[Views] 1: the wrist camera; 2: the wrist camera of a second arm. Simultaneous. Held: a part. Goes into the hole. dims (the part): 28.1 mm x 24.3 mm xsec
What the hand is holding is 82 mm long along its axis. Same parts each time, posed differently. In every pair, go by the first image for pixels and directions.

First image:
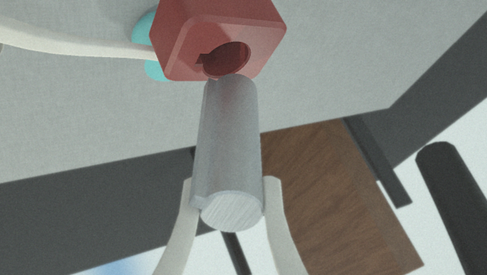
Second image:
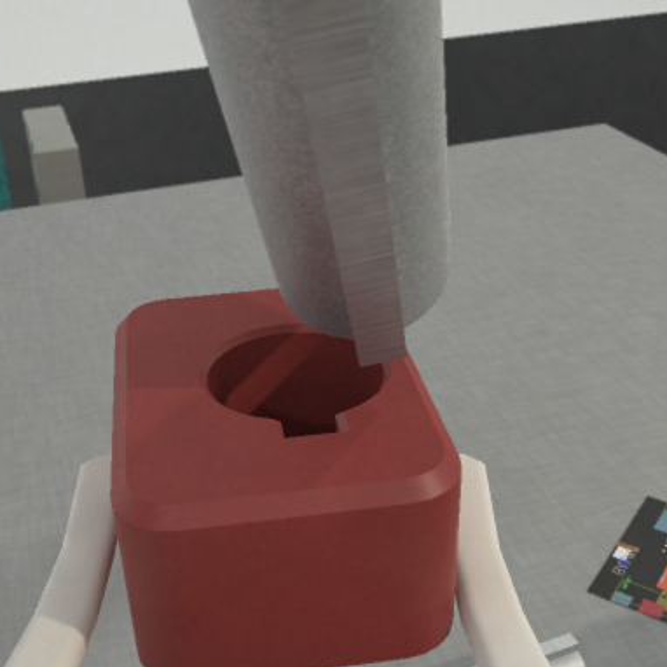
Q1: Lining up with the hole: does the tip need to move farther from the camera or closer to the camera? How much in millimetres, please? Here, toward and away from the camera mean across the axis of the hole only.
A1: closer, 11.1 mm
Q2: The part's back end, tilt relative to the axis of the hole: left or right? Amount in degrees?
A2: left, 14°
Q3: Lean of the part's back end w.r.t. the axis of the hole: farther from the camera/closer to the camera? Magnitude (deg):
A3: closer, 29°
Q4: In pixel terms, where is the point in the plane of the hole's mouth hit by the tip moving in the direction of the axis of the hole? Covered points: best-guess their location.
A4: (226, 74)
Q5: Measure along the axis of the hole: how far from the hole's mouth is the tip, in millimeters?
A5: 12.3 mm

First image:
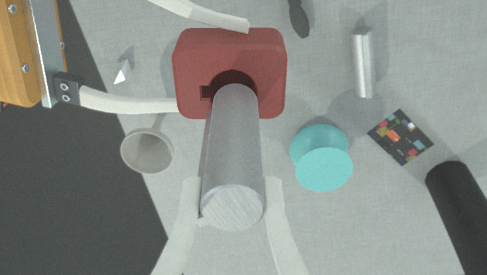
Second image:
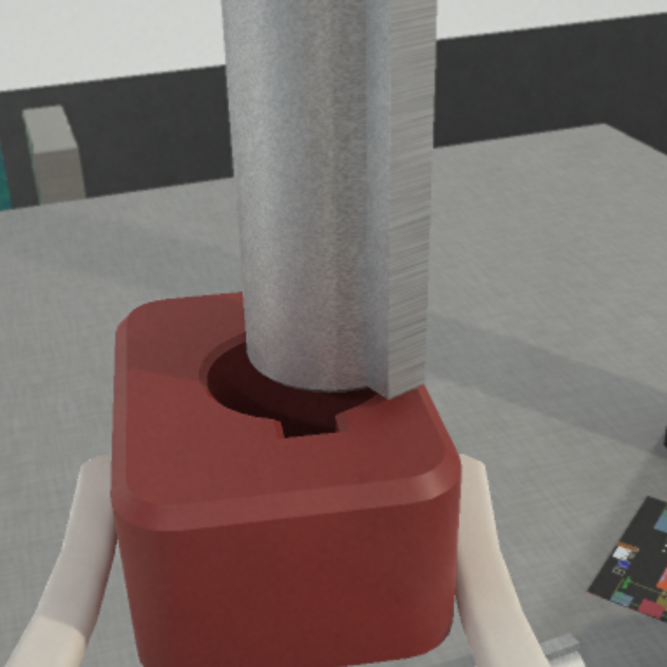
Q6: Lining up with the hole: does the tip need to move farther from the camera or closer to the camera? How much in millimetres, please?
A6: closer, 5.6 mm
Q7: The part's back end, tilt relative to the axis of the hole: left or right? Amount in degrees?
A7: 0°
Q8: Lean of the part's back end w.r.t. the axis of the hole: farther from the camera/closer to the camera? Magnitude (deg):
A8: 0°
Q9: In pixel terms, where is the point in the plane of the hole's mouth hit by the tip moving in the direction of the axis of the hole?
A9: (235, 102)
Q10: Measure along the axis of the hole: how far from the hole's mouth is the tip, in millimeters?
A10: 1.1 mm

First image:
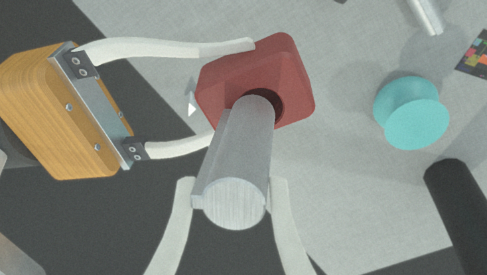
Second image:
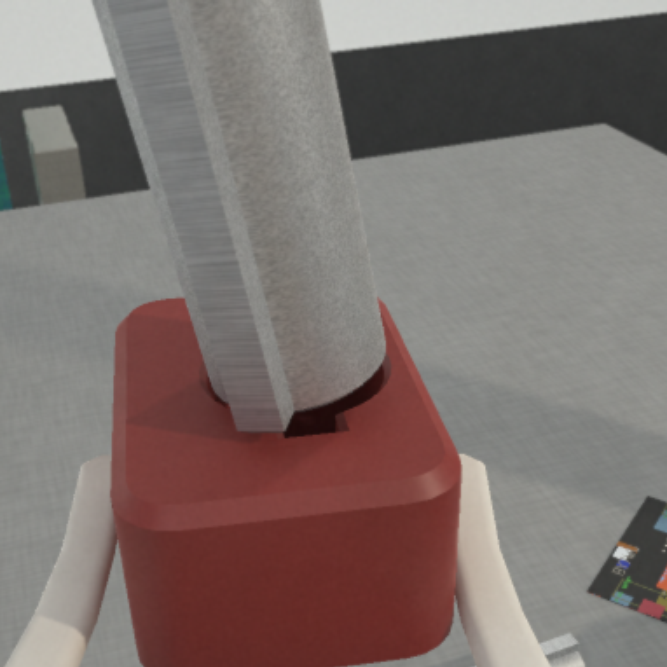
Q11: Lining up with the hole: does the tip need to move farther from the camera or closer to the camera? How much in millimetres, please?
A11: closer, 1.9 mm
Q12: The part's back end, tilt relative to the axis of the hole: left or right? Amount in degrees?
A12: left, 5°
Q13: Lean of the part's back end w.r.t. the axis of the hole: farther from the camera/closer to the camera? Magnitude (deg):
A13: closer, 9°
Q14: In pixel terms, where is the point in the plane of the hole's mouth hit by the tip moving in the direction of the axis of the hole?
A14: (253, 111)
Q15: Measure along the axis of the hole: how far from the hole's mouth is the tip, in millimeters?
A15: 2.7 mm

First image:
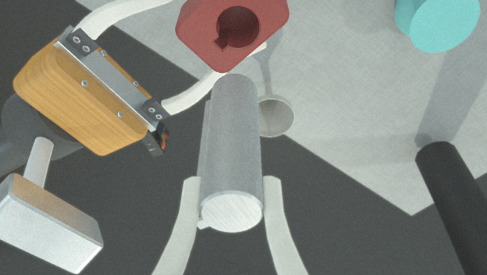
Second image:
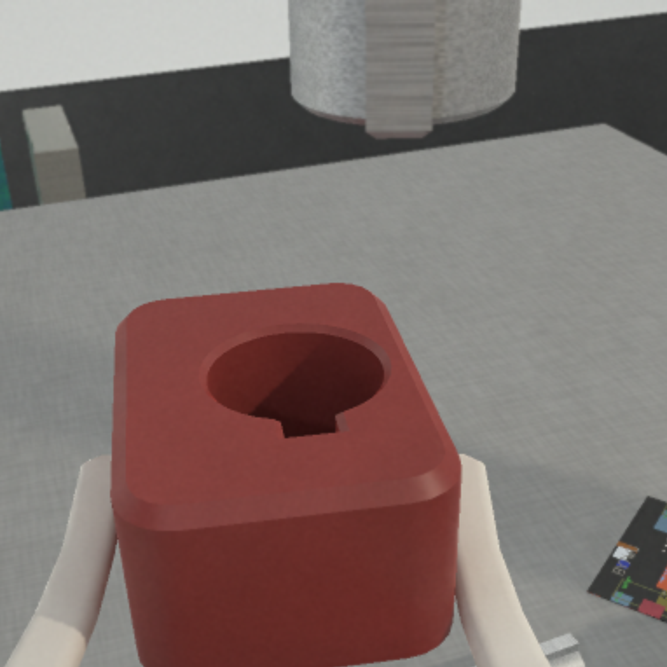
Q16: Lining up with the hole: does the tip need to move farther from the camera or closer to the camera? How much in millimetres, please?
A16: closer, 17.6 mm
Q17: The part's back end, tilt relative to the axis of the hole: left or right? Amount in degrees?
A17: 0°
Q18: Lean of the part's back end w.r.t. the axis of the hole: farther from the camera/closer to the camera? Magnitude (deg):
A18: 0°
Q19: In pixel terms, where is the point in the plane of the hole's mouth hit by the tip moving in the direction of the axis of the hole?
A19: (235, 56)
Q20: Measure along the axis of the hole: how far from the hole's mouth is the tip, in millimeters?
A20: 40.4 mm

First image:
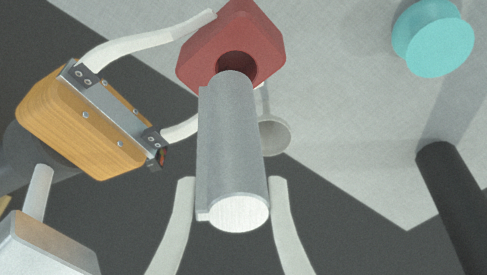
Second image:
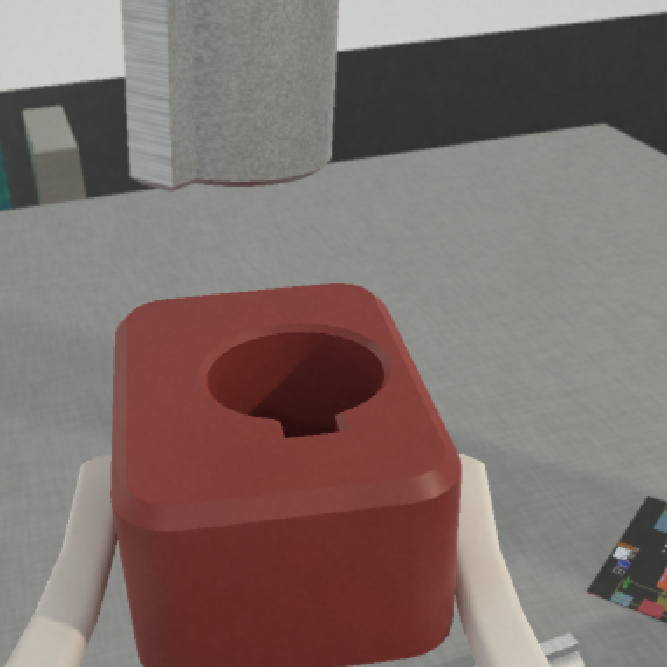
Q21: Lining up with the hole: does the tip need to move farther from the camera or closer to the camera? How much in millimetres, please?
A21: farther, 5.8 mm
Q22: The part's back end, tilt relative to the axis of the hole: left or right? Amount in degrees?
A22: right, 4°
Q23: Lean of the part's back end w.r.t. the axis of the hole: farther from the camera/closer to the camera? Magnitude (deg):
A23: farther, 2°
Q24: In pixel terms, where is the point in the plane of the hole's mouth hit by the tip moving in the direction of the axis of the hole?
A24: (231, 61)
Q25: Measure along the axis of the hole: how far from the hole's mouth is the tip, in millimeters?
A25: 30.0 mm

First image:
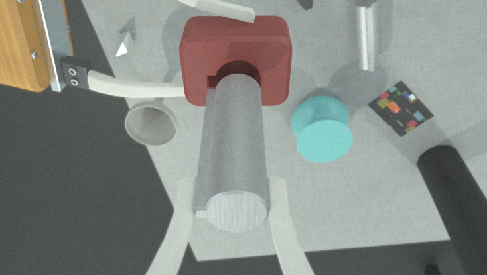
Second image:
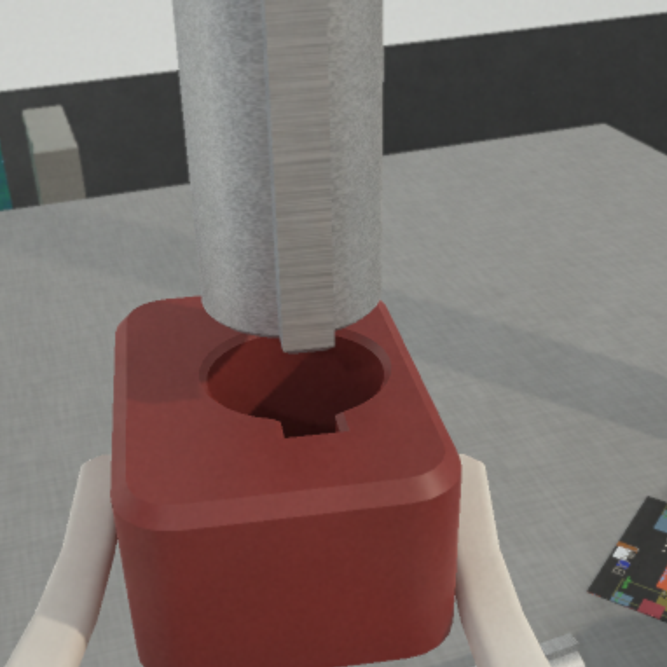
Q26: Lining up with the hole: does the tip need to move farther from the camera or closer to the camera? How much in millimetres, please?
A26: 0.0 mm
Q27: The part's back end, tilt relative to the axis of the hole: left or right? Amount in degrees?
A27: 0°
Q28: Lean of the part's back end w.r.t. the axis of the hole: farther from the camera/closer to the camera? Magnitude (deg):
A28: 0°
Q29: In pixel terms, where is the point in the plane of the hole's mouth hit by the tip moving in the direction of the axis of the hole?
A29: (238, 81)
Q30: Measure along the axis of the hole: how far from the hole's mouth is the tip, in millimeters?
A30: 10.7 mm
